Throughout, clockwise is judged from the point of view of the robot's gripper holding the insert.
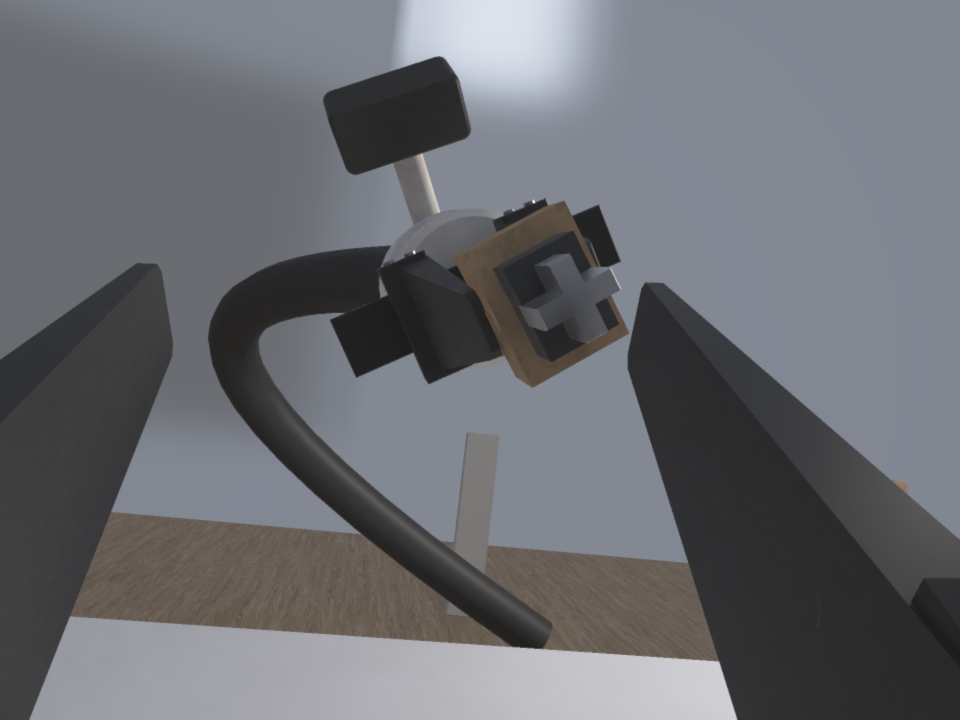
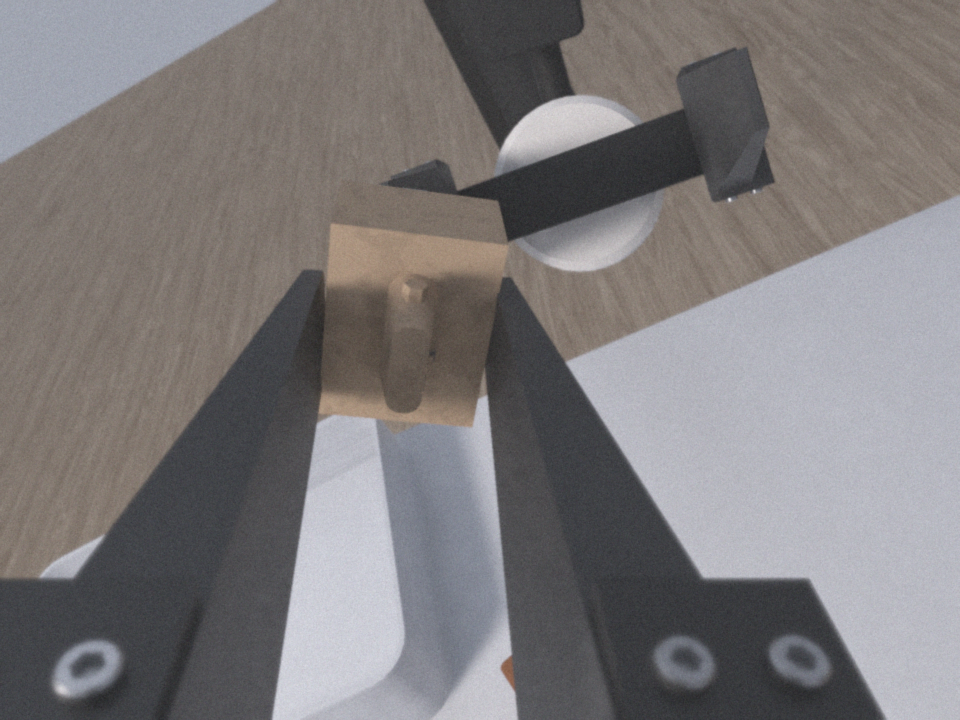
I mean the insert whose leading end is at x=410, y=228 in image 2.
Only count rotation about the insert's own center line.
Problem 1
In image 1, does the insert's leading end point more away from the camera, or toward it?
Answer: Toward
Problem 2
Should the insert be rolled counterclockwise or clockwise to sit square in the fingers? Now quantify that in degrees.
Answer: Counterclockwise, 5°
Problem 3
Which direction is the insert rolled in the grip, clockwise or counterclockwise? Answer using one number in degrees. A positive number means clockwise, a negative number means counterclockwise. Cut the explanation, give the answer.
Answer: 5
